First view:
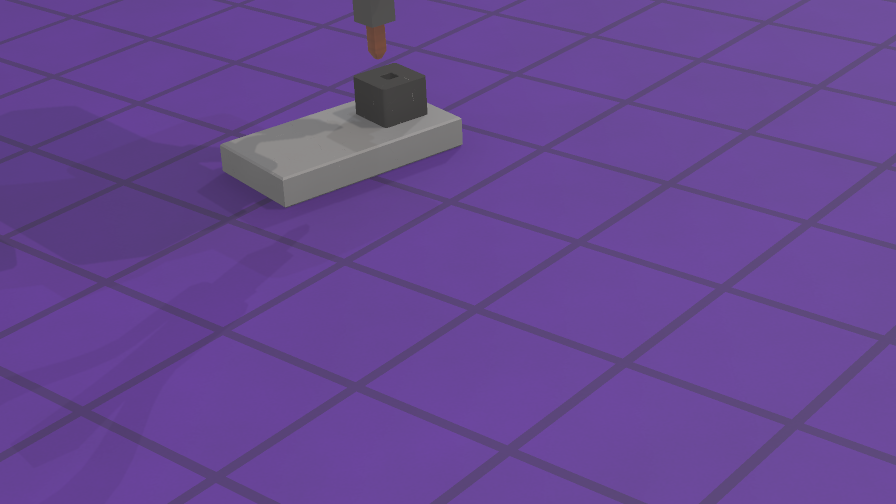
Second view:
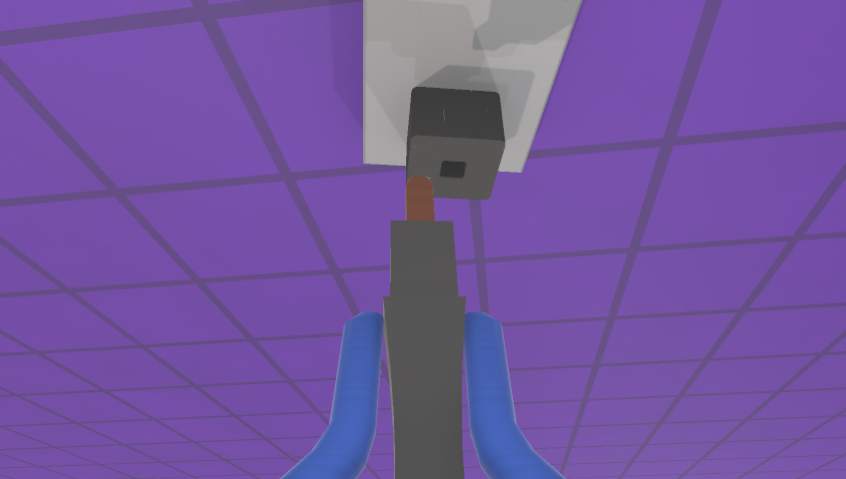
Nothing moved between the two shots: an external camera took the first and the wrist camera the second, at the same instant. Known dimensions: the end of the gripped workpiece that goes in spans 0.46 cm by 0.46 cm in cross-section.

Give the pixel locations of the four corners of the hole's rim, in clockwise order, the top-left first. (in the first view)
[379, 76], [390, 72], [399, 76], [387, 79]

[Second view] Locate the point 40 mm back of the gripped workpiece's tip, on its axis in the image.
[425, 406]

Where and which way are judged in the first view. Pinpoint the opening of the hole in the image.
[389, 76]

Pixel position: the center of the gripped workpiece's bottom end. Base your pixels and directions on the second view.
[418, 178]

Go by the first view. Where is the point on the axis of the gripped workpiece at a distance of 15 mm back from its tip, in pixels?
[374, 13]

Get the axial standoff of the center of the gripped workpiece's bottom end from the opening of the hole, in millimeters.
10.9 mm

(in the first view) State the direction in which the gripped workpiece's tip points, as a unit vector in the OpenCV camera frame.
[0.06, 0.90, 0.44]

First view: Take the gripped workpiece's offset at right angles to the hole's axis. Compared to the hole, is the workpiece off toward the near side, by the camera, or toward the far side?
Toward the near side, 11.6 mm.

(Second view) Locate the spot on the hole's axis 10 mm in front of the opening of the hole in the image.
[454, 209]

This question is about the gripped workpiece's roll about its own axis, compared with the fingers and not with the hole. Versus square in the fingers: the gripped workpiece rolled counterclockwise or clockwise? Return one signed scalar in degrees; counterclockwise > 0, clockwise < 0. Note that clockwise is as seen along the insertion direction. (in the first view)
-3

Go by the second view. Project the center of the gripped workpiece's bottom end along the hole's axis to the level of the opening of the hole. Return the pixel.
[418, 133]

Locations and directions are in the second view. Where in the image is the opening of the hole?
[452, 170]

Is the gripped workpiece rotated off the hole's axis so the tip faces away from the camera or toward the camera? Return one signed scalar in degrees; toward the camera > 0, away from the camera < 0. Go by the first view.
1

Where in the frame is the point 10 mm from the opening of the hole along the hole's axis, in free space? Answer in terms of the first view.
[387, 47]

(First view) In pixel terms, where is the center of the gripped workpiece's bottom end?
[378, 58]

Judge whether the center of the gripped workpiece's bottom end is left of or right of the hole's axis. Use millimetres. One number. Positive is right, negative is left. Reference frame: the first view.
-3.3

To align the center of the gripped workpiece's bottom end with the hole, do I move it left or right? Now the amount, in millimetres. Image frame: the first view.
Right, 3.3 mm

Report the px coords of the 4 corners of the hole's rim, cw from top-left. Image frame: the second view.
[442, 161], [466, 162], [463, 178], [439, 177]

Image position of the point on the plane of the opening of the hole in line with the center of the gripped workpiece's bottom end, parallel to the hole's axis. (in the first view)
[380, 89]
